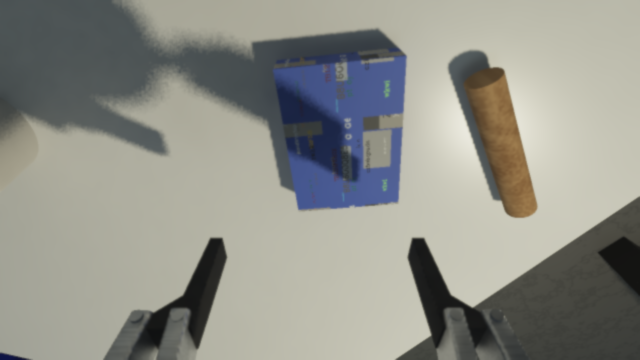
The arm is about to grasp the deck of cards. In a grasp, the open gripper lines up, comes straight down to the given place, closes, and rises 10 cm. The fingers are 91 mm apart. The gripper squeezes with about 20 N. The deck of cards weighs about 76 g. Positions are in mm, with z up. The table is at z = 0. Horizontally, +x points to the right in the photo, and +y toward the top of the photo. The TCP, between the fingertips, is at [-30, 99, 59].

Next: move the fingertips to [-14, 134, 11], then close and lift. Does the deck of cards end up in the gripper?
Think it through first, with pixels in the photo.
Open fingertips: [263, 138] and [426, 138]
Their height above the table: 11 mm
Way in: clear.
The fingers overlap it by 6 mm from their tips.
Width at the pads: 63 mm
Once gripped, the pads press on it about 5° from head-on.
Weight: about 76 g
Center of mass: [343, 138], 1 mm horizontally from the middle of where it's gripped
The pads can hold that.
Answer: Yes

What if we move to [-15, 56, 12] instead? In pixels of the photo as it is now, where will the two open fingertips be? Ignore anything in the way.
[273, 239] and [404, 239]

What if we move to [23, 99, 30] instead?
[330, 209] and [489, 209]

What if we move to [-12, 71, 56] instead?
[268, 278] and [432, 278]

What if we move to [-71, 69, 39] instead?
[172, 258] and [324, 258]
